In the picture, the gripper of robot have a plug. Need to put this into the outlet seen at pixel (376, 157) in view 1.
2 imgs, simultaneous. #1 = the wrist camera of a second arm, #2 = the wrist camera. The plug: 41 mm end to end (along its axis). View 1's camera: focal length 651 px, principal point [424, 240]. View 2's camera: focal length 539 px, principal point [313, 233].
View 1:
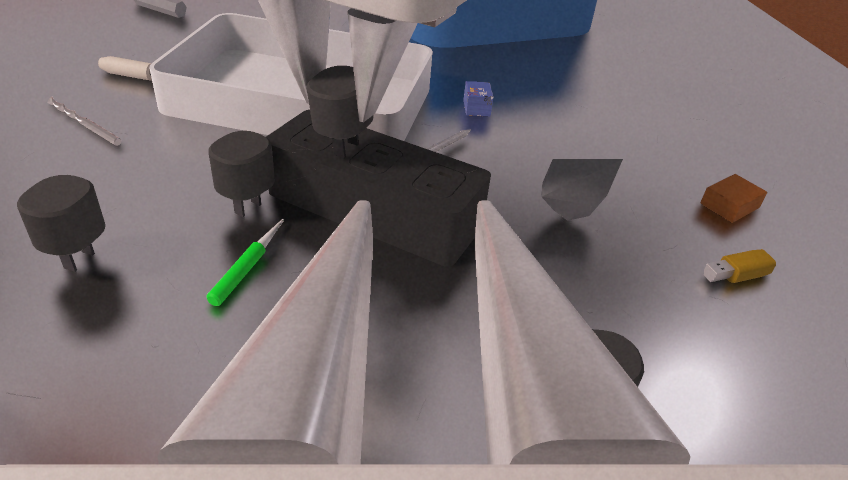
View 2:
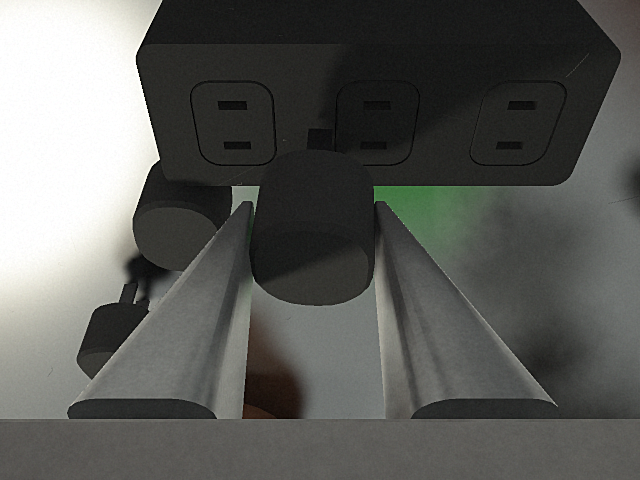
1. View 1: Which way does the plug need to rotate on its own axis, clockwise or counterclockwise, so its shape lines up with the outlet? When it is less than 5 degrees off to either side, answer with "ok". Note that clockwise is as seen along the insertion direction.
ok

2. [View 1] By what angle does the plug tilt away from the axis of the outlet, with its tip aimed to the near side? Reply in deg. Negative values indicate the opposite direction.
-3

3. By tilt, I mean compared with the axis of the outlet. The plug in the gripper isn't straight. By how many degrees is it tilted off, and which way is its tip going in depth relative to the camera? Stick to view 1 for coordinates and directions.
3°, tip away from the camera

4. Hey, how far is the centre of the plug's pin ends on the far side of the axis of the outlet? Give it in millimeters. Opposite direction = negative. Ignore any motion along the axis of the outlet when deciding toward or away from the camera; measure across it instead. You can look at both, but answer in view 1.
+3.0

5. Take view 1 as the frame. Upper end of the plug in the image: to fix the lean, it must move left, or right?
right

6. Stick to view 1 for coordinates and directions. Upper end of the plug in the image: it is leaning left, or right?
left
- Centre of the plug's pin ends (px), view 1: [346, 150]
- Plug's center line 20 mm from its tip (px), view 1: [342, 117]
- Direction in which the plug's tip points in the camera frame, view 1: [0.02, 0.73, 0.68]
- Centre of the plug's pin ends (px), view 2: [320, 148]
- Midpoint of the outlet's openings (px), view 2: [375, 126]
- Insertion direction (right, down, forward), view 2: [0.00, -0.71, 0.71]
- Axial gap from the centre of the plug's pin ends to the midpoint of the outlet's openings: 2.3 mm
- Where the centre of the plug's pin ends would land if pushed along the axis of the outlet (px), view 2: [320, 143]
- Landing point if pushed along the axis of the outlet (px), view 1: [346, 153]

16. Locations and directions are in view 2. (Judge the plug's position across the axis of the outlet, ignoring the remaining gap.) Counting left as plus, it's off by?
15.2 mm

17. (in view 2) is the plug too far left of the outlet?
yes
